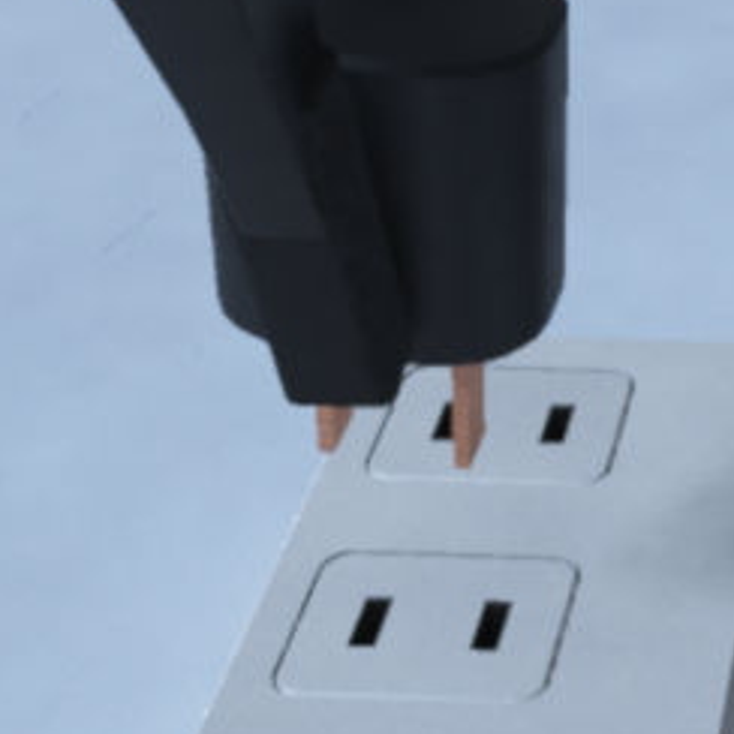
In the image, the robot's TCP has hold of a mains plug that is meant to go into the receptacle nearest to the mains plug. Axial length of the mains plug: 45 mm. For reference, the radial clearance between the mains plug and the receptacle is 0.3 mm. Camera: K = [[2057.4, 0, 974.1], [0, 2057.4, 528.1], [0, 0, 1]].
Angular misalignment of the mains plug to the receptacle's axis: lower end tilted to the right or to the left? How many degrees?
7.6° left
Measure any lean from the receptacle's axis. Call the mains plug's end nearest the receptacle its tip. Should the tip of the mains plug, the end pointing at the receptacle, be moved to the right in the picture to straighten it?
Yes
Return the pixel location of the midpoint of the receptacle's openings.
x=431, y=623
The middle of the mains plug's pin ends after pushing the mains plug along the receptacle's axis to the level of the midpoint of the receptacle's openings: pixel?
x=444, y=645
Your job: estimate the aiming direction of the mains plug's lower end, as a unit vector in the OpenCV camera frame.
[-0.13, 0.81, 0.58]
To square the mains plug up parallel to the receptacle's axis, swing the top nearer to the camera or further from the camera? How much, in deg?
1.5° nearer
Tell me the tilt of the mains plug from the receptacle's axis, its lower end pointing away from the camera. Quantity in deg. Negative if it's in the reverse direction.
-1.5
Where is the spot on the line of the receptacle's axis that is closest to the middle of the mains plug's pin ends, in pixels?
x=388, y=423
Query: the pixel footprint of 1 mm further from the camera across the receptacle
6.2
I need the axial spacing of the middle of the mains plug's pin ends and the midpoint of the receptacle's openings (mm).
26.0
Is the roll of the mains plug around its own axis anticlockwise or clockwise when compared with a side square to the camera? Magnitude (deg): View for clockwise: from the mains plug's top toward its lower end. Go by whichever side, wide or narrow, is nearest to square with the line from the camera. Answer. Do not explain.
15.8° clockwise
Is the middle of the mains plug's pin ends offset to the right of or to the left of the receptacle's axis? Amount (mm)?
0.9 mm right
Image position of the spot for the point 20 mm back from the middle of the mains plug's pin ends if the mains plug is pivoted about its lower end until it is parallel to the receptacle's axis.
x=366, y=265
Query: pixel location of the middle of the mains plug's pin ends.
x=403, y=444
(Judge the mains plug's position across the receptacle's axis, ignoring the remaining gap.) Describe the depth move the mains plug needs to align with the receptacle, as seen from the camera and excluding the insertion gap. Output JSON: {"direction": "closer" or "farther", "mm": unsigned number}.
{"direction": "farther", "mm": 3.9}
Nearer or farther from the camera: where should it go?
farther
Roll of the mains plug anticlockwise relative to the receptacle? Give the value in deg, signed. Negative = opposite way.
0.0
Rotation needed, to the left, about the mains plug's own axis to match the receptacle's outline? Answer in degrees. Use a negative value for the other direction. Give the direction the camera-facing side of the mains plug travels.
0.0
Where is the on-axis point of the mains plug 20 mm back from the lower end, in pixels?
x=395, y=259
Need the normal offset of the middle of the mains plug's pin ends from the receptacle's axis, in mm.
4.0
